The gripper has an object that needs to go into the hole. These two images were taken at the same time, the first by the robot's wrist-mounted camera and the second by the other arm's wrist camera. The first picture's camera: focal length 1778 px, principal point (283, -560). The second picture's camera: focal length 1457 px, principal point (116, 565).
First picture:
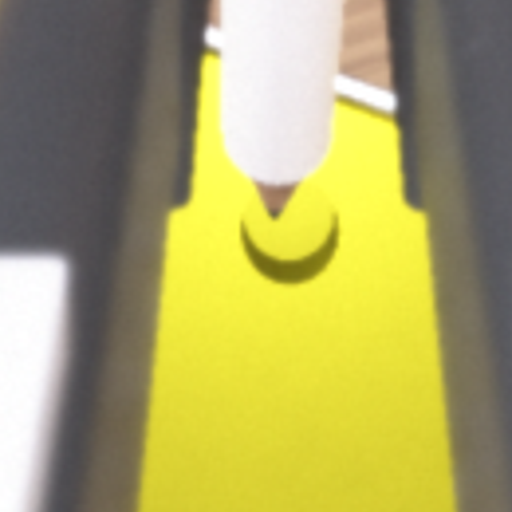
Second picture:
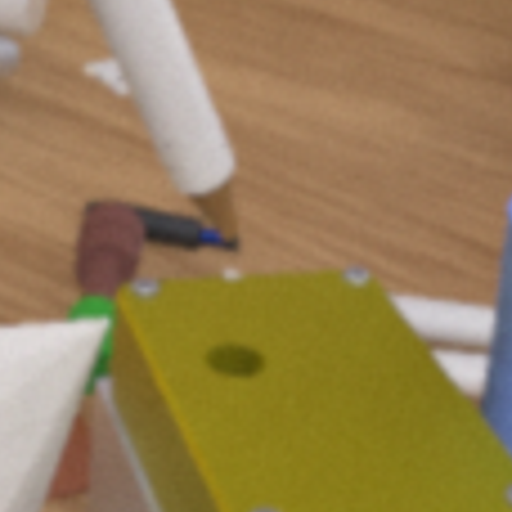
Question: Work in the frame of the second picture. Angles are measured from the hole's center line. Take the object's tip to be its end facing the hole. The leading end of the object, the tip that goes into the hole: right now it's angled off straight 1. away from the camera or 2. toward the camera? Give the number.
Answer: 1

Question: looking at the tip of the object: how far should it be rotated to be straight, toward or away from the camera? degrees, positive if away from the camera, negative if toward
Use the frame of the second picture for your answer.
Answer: -19°

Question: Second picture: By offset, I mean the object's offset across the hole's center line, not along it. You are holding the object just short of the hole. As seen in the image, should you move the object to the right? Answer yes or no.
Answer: Yes

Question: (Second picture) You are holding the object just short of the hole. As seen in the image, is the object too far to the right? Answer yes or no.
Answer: No

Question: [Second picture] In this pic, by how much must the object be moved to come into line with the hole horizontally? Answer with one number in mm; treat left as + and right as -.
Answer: -2 mm

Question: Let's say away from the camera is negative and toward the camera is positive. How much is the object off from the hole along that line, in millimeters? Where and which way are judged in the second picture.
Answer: +4 mm

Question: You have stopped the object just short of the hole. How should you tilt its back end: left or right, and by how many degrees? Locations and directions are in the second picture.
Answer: Right, 23°

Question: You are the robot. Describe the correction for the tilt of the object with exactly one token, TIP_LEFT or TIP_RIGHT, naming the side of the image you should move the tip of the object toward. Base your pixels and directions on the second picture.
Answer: TIP_LEFT
